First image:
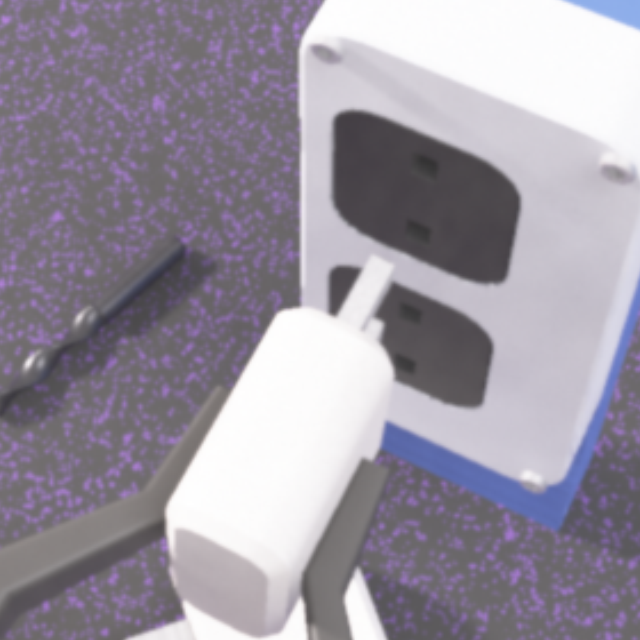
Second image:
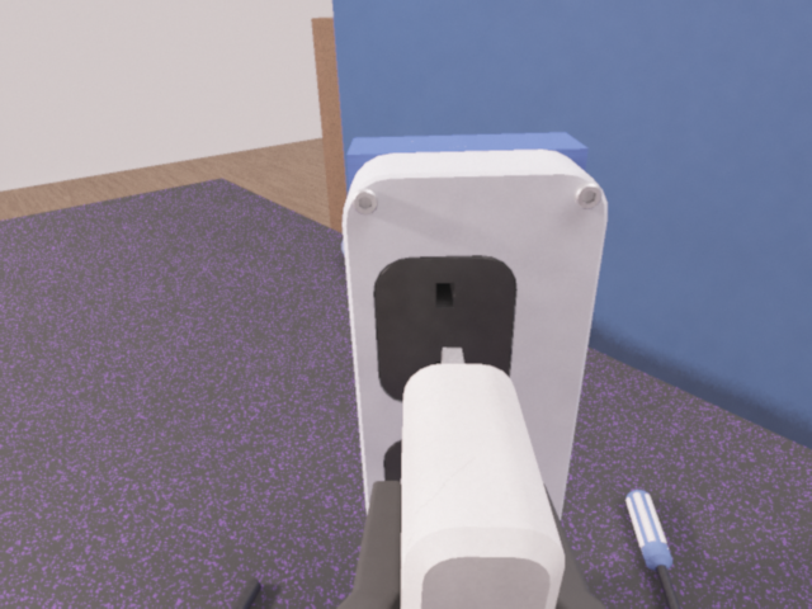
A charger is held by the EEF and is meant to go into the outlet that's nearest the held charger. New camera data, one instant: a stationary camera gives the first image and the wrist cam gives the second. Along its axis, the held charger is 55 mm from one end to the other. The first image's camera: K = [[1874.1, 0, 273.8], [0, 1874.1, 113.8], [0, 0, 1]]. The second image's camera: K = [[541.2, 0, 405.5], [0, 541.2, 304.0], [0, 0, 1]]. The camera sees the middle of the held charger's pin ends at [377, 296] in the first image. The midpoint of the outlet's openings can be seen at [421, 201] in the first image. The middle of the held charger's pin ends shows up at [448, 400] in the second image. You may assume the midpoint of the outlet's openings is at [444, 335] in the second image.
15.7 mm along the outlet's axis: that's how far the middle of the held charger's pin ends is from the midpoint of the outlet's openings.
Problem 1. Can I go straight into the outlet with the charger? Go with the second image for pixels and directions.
No. Twist the charger 3° counterclockwise, as seen from its back end. Shift the charger 1.0 mm right and 7.4 mm towards the camera. Then push it straight in.

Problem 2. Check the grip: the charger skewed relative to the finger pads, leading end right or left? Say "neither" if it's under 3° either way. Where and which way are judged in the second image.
neither
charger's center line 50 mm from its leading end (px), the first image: [236, 555]
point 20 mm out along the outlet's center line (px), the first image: [369, 297]
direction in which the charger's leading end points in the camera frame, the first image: [0.46, -0.75, 0.48]
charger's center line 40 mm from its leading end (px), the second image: [465, 554]
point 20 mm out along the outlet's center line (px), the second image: [450, 384]
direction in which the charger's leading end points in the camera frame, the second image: [0.00, -0.46, 0.89]
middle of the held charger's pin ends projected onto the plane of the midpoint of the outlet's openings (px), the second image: [443, 361]
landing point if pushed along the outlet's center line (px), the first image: [417, 222]
